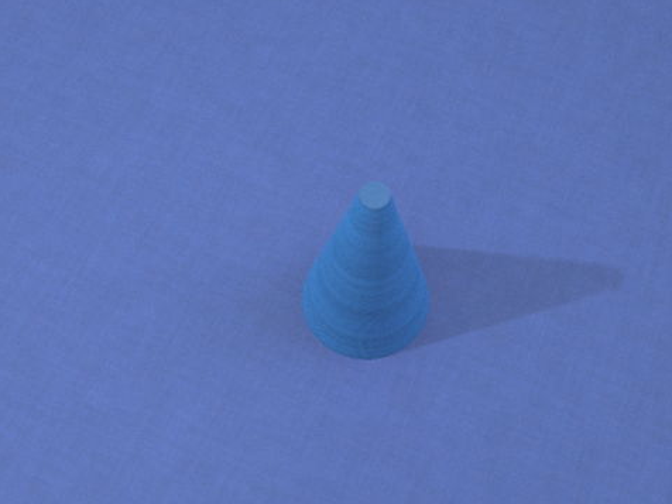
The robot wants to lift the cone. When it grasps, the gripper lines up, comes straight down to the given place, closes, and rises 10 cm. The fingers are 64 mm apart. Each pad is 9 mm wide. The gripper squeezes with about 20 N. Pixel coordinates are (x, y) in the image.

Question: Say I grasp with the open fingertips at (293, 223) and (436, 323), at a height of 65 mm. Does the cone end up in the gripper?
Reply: No.
